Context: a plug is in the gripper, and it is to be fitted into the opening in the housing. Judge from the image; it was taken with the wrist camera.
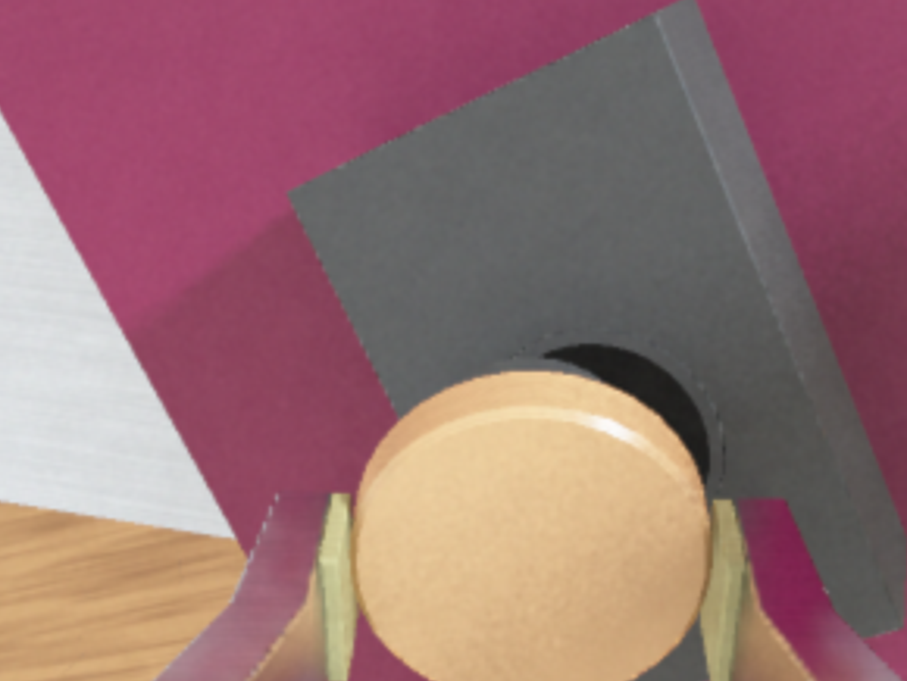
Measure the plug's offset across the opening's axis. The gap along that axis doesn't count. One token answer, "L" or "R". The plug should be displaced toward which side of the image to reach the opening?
R

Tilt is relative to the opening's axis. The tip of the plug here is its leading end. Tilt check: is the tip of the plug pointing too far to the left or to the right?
left

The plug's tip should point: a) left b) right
b

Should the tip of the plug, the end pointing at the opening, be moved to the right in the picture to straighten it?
Yes

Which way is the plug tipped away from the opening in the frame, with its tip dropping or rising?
rising

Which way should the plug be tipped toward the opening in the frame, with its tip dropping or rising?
dropping

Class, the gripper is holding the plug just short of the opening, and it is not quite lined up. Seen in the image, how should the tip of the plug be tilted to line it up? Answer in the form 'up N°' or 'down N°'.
down 9°

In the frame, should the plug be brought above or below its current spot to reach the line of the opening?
Below
